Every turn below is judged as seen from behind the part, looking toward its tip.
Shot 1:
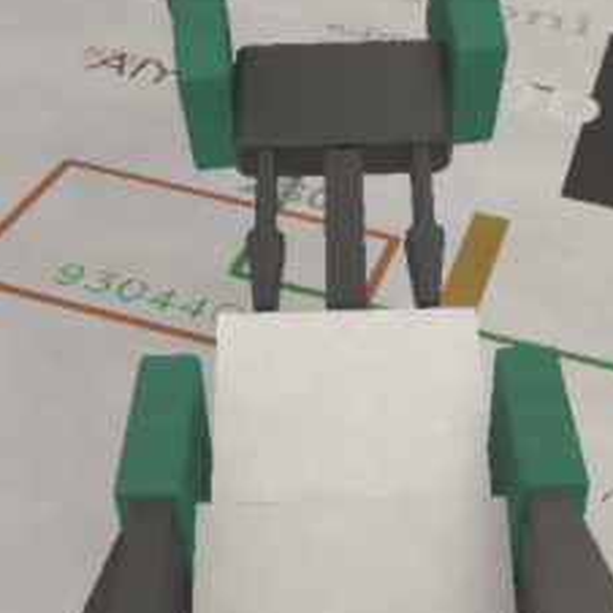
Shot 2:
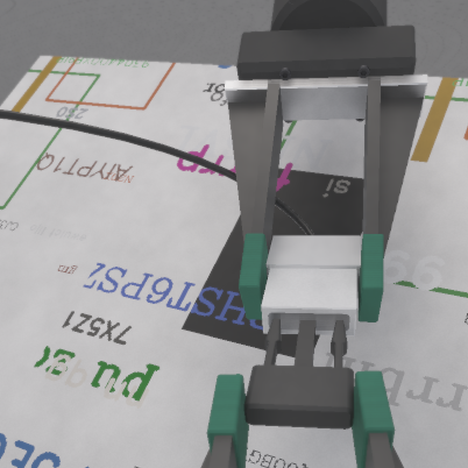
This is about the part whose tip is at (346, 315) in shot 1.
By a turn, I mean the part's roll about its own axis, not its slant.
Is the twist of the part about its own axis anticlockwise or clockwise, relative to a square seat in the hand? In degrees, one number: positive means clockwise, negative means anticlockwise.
-0.2

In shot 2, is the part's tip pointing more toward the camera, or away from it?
Away
